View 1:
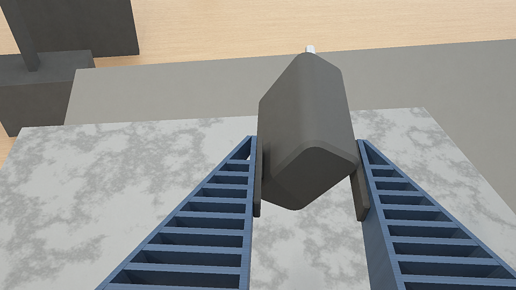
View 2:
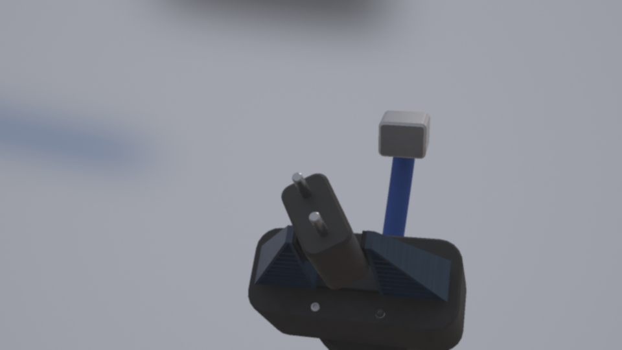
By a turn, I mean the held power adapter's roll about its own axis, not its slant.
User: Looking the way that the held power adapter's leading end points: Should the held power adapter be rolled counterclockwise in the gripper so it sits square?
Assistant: yes

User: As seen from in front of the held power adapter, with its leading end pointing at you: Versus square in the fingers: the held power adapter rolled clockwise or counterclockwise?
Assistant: counterclockwise
